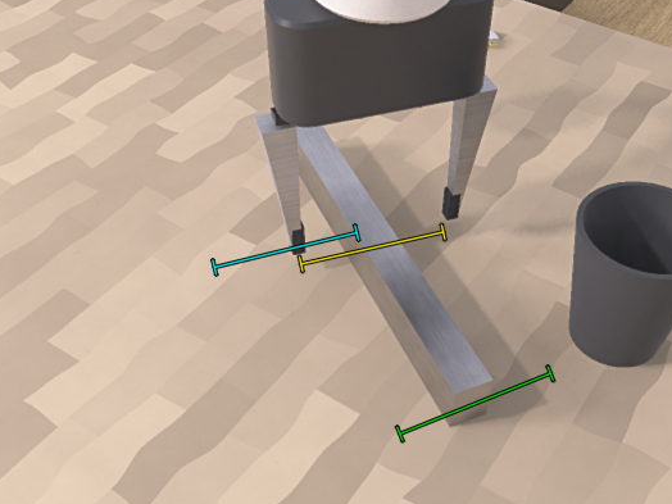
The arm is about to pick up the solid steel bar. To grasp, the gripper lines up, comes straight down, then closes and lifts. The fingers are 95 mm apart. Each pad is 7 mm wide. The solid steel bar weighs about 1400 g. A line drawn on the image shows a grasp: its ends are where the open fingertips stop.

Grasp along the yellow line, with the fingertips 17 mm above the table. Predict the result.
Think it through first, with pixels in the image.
Open fingertips: [301, 264] and [443, 232]
Way in: clear.
The fingers overlap it by 13 mm from their tips.
Width at the pads: 23 mm
Once gripped, the pads press on it about 5° from head-on.
Weight: about 1400 g
Center of mass: [373, 249], 1 mm horizontally from the middle of where it's gripped
The pads can hold that.
Answer: It's held firmly, and lifts cleanly.
